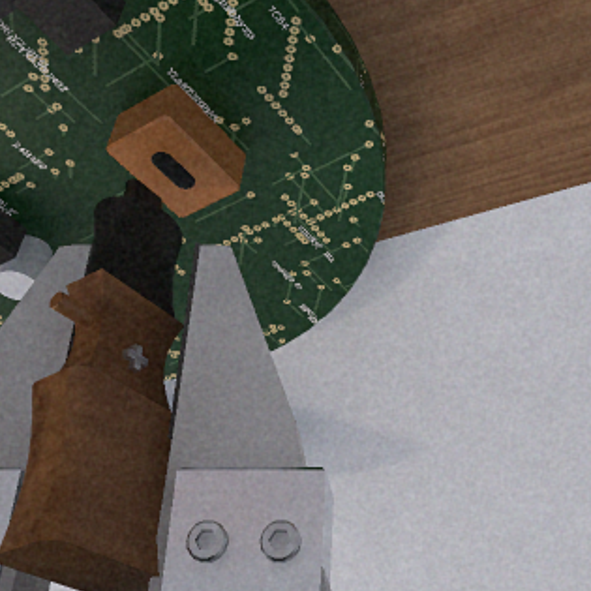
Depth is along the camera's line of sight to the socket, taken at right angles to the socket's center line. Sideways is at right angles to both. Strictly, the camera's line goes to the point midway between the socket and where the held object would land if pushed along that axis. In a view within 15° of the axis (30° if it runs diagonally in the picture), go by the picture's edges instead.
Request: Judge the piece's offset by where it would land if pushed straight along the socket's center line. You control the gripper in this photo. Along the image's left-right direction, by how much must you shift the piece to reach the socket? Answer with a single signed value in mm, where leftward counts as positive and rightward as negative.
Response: -3.1 mm

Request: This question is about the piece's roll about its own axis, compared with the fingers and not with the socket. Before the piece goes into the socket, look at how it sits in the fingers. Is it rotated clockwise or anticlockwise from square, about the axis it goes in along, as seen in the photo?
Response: It's rotated anticlockwise from square.

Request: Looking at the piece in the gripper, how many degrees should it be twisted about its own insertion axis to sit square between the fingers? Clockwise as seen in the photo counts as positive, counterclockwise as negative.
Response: 30°

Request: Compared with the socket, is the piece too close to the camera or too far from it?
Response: Too far

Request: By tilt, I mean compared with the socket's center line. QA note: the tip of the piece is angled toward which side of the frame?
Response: Left

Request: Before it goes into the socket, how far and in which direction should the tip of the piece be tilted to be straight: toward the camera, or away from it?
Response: 3° away from the camera
